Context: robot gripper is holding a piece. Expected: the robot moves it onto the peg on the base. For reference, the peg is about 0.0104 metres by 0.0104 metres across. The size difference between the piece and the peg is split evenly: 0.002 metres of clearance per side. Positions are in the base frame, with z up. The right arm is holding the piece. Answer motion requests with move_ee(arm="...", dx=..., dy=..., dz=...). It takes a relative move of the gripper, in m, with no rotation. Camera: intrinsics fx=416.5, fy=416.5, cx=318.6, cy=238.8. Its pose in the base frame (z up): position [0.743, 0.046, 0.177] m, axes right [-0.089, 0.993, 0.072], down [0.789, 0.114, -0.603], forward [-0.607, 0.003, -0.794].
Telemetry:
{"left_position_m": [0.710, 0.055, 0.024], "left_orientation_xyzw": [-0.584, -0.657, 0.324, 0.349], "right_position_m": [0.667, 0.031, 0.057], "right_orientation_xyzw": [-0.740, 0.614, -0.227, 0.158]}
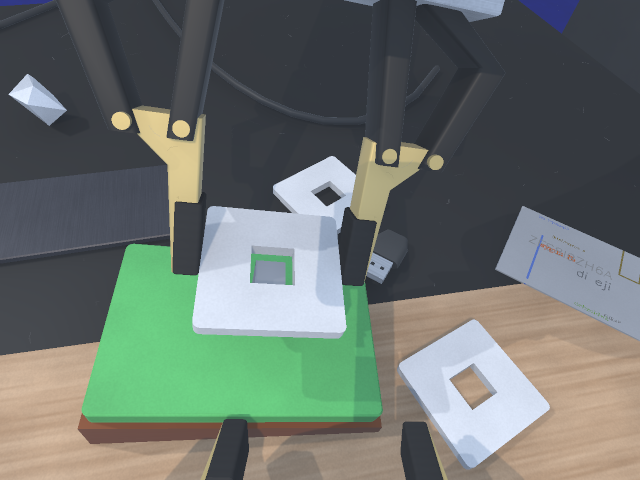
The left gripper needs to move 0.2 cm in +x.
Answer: move_ee(arm="left", dx=0.002, dy=0.000, dz=0.000)

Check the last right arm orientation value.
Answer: [-0.740, 0.614, -0.227, 0.158]

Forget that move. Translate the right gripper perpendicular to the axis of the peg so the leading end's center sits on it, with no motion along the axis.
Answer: move_ee(arm="right", dx=-0.001, dy=0.000, dz=0.000)
